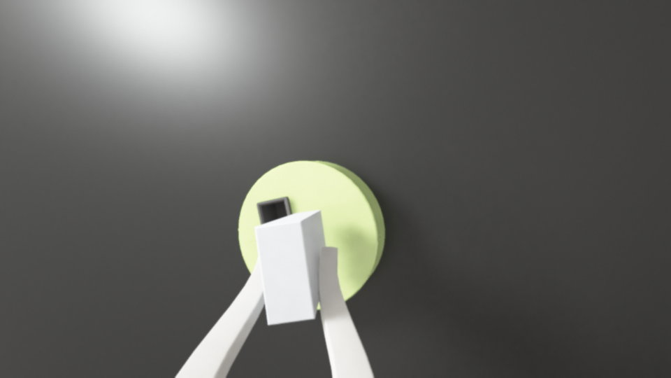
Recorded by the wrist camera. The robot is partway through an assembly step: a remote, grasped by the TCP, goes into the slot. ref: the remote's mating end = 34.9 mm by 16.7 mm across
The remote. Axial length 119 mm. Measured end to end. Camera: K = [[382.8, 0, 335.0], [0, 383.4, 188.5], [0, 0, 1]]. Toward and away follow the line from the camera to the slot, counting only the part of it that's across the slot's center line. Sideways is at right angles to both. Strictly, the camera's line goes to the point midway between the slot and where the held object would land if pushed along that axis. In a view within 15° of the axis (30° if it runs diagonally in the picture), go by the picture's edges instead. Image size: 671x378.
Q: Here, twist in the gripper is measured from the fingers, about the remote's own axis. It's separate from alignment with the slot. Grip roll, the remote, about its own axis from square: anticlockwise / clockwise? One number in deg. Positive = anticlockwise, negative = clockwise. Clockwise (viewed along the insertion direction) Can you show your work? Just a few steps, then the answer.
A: Across its tip, its midline runs from (308,212) to (315,263)
Square in the fingers, that would run from (312,211) to (311,263)
So it's rolled about 9° anticlockwise
=> 9
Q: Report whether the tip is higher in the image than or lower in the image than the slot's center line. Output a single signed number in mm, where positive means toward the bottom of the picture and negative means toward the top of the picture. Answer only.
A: 15.1
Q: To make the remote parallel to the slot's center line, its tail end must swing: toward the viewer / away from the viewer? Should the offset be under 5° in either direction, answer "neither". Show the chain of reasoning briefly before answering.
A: If it were straight, the remote would be seen about 25° from end-on
It's seen about 8° from end-on
Its tail end leans 25 - 8 = 17° toward the viewer, so its tip points away from the viewer
=> Away
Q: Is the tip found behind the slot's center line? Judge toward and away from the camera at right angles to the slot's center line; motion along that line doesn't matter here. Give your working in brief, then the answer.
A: Tip at (312,237), slot at (277,229)
Gap along the axis ≈ 12.8 mm
Pushed straight in, it lands at (318,234)
Its miss has a component of 36.4 px toward the viewer
Scale that way ≈ 1.28 px/mm
Offset = 36.4 / 1.28 = 28.4 mm
=> No
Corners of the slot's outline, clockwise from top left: (260,206), (283,201), (294,252), (271,256)
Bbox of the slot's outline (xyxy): [260, 201, 294, 256]
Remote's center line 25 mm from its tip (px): (308,242)
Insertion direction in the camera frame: [0.31, -0.07, 0.95]
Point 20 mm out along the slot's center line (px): (263,234)
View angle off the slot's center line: 29°
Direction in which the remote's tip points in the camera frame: [0.02, 0.02, 1.00]
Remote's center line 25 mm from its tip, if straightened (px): (296,245)
